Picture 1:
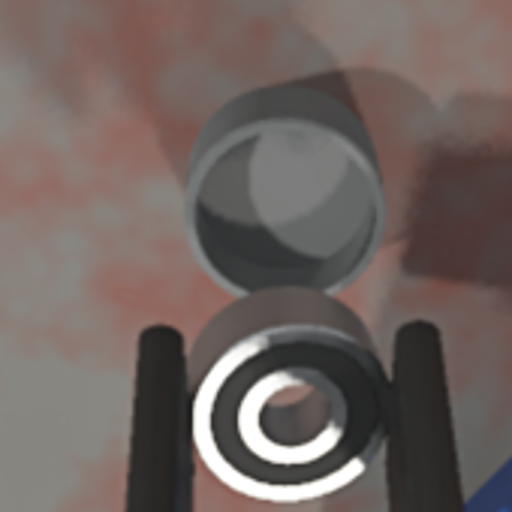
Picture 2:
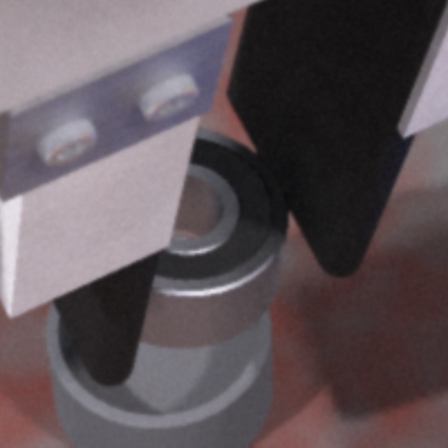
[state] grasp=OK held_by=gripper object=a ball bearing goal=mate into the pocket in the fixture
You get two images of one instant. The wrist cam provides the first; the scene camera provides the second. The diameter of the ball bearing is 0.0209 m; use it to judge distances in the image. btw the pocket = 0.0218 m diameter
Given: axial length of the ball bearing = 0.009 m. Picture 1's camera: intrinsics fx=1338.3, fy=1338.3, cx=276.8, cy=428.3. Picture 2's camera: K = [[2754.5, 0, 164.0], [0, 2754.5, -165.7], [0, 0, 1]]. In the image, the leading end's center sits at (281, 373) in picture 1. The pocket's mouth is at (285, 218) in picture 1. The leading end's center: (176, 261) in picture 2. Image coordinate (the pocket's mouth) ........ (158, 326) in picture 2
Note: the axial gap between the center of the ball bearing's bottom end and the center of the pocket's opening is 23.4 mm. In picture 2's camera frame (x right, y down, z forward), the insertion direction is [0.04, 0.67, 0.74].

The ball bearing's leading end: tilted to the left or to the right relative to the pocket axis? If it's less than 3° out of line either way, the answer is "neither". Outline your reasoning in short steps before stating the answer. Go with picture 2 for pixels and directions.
Leading end at (176, 261)
10 mm back along its center line: (184, 199)
If it were straight, that would be at (172, 204)
The difference has a component of 11.8 px to the right
At about 10.29 px/mm, that's 11.8 / 10.29 = 1.1 mm
Its back end leans asin(1.1 / 10) = 6° that way, so its leading end points to the left
So: left
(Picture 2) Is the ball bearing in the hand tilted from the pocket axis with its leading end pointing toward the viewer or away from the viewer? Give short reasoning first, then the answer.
Leading end at (176, 261)
10 mm back along its center line: (184, 199)
If it were straight, that would be at (172, 204)
The difference has a component of 4.2 px away from the viewer
At about 8.51 px/mm, that's 4.2 / 8.51 = 0.5 mm
Its back end leans asin(0.5 / 10) = 3° that way, so its leading end points toward the viewer
So: toward
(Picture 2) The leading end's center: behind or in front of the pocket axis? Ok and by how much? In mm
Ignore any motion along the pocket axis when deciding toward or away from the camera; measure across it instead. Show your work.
Picture 2: leading end at (176, 261), pocket at (158, 326)
Picture 1: leading end at (281, 373), pocket at (285, 218)
Let g be the gap along the axis, d the offset away from picture 2's camera, and s the offset to the right in picture 2
s ≈ 2.4 mm
In picture 2 it looks 6.2 mm out along the axis: 0.54 g + 0.84 d - 0.01 s = 6.2
In picture 1 it looks 16.5 mm out along the axis: 0.4 g - 0.83 d + 0.39 s = 16.5
Solving: g = 23.3 mm, d = -7.5 mm
So: in front, 7.5 mm
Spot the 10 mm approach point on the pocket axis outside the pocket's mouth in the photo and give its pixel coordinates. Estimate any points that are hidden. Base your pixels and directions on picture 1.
(286, 253)
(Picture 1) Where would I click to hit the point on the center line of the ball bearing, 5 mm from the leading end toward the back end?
(288, 397)
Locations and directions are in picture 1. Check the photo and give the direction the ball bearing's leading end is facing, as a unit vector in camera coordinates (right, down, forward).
[-0.14, -0.53, 0.84]
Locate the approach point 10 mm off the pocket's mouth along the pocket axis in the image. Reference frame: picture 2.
(153, 275)
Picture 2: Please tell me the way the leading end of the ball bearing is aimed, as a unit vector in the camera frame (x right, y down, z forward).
[-0.07, 0.71, 0.70]
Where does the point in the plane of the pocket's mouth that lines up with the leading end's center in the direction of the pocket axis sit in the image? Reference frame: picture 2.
(185, 385)
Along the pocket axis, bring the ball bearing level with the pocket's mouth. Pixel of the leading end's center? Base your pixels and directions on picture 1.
(279, 277)
